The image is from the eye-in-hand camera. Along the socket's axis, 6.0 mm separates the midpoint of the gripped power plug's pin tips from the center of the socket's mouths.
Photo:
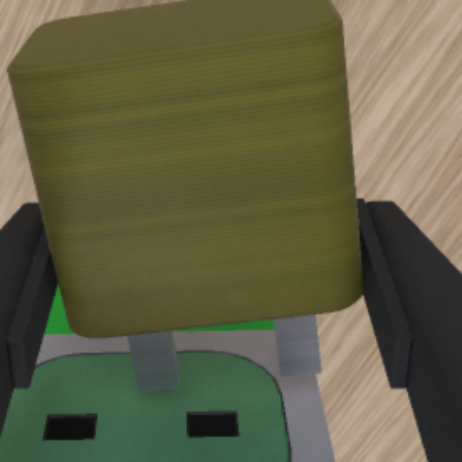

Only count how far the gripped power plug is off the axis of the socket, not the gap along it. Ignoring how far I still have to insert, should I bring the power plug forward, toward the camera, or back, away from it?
I should bring it forward.

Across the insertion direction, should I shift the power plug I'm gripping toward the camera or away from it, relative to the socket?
I should shift it toward the camera.

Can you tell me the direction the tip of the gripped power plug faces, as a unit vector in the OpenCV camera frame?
[0.15, 0.91, 0.39]

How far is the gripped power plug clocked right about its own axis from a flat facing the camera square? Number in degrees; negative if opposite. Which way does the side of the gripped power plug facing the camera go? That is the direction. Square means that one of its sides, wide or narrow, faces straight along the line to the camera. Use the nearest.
-4

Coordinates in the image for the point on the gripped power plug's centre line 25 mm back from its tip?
(207,236)

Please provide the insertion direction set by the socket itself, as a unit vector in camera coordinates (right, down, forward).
[0.02, 0.89, 0.45]

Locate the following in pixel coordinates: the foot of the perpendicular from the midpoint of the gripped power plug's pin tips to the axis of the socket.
(139,395)

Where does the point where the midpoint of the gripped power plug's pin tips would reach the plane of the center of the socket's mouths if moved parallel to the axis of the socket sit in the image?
(229,406)

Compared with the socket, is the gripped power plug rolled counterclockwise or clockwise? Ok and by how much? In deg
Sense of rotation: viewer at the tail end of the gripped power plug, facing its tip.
2° clockwise

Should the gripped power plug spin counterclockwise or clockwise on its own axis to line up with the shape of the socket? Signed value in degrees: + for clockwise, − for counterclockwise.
-2

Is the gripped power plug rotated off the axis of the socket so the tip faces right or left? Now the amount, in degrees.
7° right

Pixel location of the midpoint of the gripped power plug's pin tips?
(229,377)

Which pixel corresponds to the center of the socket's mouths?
(141,425)

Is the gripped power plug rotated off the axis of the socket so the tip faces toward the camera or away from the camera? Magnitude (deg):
3° toward

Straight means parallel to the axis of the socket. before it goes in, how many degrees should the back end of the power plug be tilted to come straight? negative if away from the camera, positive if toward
+3°

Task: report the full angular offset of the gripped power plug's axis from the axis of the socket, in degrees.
8
